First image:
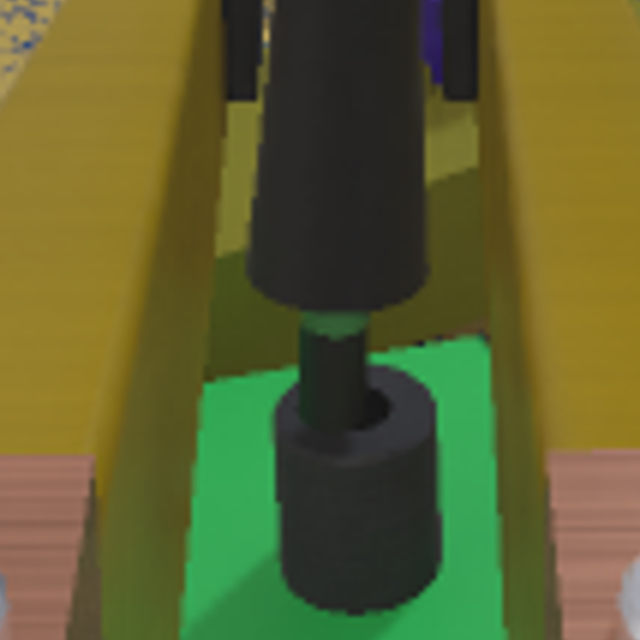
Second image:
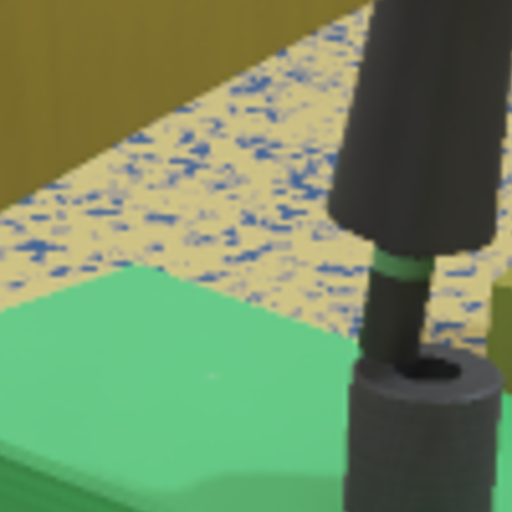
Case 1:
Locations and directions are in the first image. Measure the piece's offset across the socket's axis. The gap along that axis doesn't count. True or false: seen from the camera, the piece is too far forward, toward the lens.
True
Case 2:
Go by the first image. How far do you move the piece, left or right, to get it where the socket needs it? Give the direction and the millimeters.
1.8 mm right
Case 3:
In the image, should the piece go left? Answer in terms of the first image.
No
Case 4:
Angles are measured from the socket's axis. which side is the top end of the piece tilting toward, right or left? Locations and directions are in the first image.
right
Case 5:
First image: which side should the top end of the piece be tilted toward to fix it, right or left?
left
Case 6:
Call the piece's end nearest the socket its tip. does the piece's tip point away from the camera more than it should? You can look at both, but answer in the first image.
no
